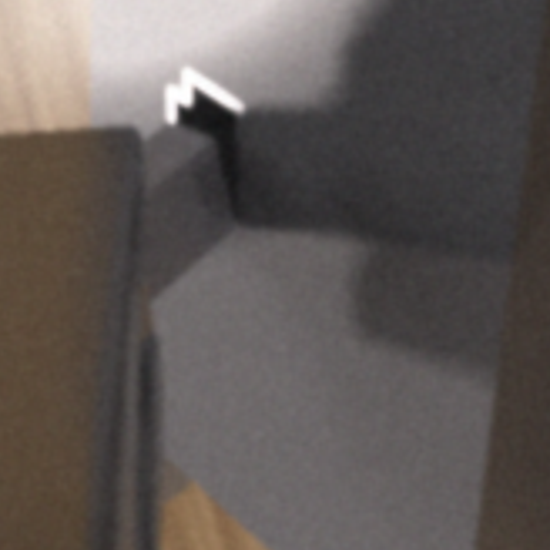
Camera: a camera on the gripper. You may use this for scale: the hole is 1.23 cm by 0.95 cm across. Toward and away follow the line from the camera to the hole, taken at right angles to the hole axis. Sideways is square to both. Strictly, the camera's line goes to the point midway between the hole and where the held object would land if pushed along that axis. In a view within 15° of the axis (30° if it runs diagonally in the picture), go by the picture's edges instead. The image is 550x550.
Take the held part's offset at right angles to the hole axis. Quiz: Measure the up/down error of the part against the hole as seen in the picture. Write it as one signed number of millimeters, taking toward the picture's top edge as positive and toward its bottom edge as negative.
-2.5 mm
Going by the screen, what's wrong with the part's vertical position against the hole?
It's low
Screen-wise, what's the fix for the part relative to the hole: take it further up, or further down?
Take it further up on the screen.
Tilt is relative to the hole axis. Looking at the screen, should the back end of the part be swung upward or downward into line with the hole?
upward
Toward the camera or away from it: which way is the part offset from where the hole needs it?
Away
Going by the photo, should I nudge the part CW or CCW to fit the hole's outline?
Nudge it 9° CW.
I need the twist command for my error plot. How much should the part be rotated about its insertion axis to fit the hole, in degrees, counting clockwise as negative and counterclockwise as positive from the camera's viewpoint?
-9°
